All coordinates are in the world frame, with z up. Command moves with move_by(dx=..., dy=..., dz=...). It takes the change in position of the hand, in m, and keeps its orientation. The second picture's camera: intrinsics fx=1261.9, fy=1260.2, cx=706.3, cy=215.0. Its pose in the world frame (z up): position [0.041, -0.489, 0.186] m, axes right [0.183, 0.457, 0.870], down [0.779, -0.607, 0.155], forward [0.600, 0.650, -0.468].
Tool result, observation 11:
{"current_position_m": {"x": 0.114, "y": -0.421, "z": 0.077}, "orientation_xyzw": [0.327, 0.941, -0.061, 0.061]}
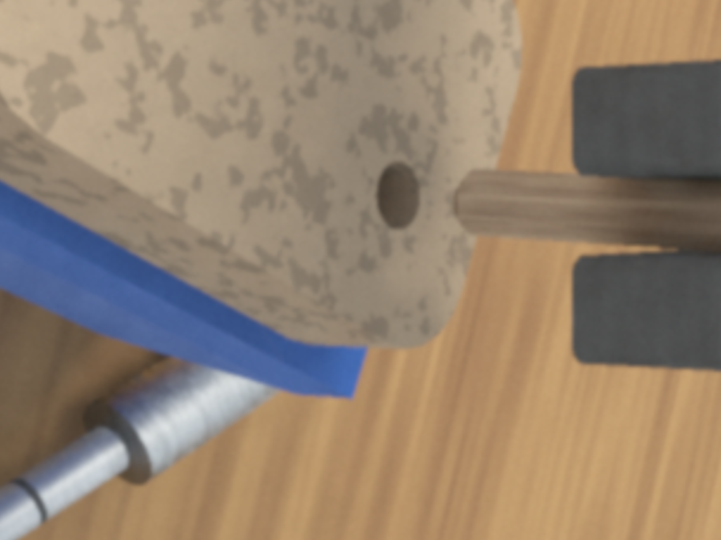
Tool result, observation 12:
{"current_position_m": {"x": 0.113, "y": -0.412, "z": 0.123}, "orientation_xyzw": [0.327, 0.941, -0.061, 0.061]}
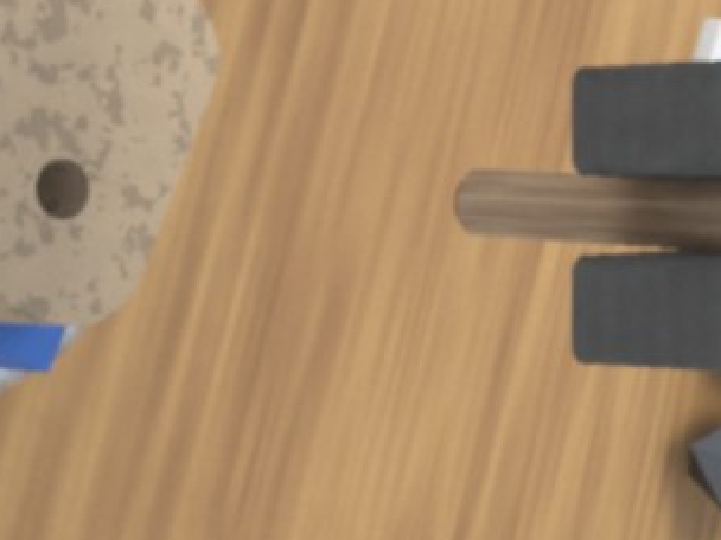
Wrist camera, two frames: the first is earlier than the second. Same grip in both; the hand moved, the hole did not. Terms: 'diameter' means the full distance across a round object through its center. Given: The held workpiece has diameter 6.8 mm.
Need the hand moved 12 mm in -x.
move_by(dx=-0.012, dy=0.000, dz=0.000)
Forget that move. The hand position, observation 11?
{"x": 0.114, "y": -0.421, "z": 0.077}
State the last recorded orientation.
[0.327, 0.941, -0.061, 0.061]
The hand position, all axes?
{"x": 0.113, "y": -0.412, "z": 0.123}
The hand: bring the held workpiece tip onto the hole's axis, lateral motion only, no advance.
move_by(dx=-0.003, dy=-0.001, dz=0.000)
